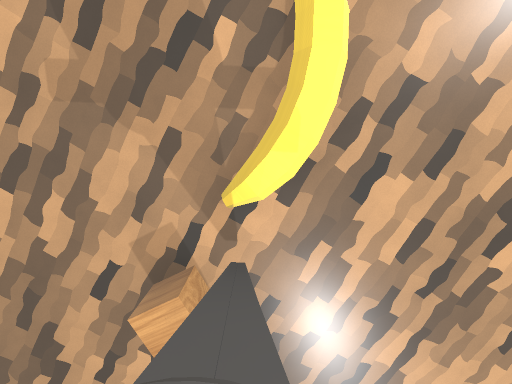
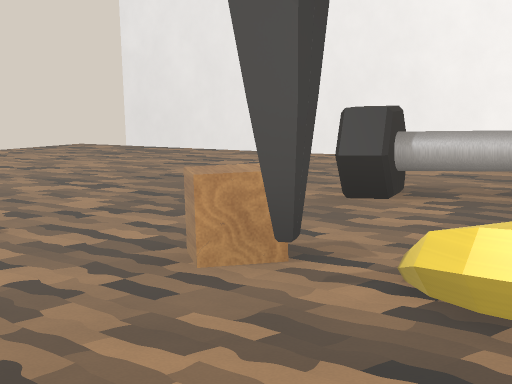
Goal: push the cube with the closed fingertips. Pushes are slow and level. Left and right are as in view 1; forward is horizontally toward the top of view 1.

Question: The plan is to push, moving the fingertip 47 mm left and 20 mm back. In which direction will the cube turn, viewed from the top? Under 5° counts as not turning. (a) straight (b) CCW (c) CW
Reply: b

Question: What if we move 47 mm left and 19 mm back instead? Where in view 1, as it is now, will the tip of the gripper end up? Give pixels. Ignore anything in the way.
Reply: [169, 290]

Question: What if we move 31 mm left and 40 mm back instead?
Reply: [194, 317]
